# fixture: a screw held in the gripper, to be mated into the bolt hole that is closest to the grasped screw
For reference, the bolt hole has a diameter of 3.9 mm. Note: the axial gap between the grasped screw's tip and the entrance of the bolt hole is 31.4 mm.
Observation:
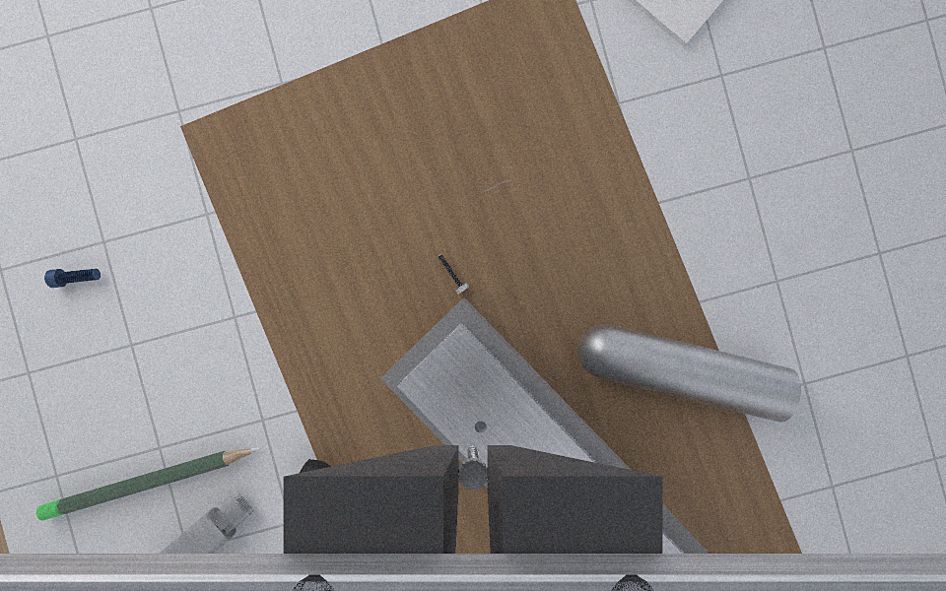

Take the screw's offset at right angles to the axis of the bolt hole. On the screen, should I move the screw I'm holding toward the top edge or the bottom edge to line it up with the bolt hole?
bottom
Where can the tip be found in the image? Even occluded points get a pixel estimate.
(473, 450)
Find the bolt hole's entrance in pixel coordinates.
(480, 426)
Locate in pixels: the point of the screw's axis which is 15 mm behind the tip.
(473, 466)
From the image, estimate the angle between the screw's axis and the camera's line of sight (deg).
15.1
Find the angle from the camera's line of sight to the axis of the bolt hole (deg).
13.0
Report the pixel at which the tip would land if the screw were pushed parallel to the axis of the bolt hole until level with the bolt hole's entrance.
(472, 424)
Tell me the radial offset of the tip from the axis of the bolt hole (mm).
3
